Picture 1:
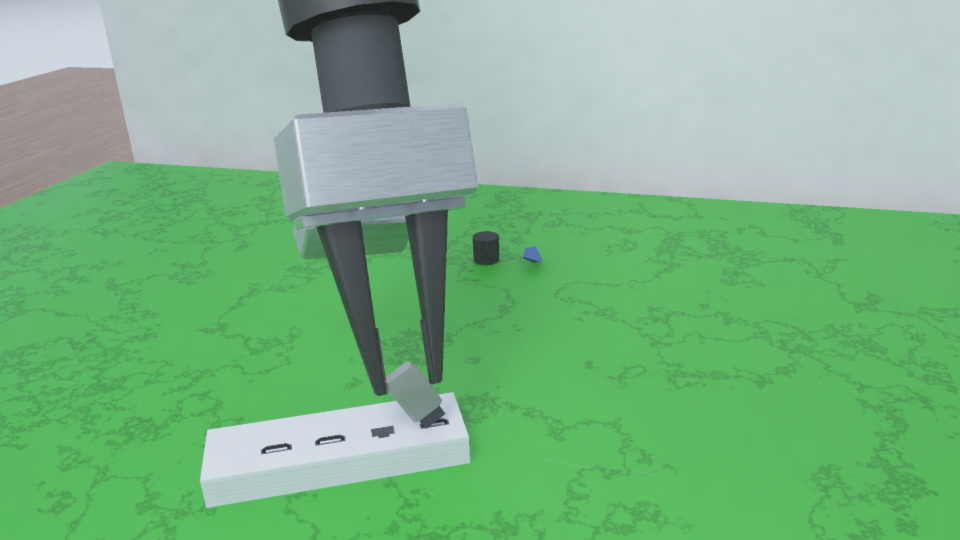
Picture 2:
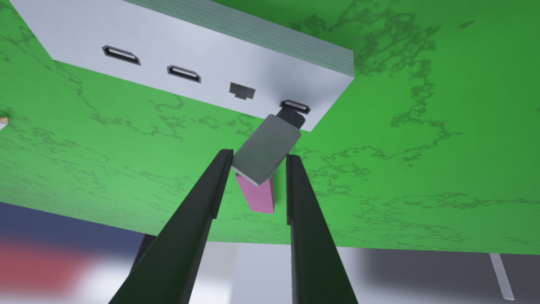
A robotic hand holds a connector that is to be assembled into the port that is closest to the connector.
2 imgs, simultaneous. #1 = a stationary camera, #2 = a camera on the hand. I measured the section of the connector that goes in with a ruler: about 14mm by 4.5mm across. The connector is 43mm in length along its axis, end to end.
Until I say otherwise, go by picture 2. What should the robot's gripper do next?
Swing the connector's rear end 27° right, pivoting on its tip. Roll it 13° clockwise, as seen from its rear end. Shift the connector 0.1 cm closer to the camera. Then push it straight in.

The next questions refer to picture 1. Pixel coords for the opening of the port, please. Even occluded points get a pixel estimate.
(434, 423)

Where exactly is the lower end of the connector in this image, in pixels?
(434, 419)

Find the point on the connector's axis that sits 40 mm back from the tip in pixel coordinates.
(400, 375)

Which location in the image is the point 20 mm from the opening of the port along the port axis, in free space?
(432, 393)

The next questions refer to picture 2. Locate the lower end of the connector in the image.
(294, 113)

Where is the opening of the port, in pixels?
(295, 106)

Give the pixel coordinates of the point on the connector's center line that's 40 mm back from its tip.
(247, 171)

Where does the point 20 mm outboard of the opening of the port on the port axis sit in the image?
(292, 138)

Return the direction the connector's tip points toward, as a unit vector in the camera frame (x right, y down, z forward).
[0.58, -0.73, 0.37]

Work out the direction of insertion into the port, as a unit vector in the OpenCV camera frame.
[0.15, -0.86, 0.48]

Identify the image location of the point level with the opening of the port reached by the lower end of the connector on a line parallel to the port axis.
(294, 108)

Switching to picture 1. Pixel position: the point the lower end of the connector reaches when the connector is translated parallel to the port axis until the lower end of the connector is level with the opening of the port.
(434, 424)
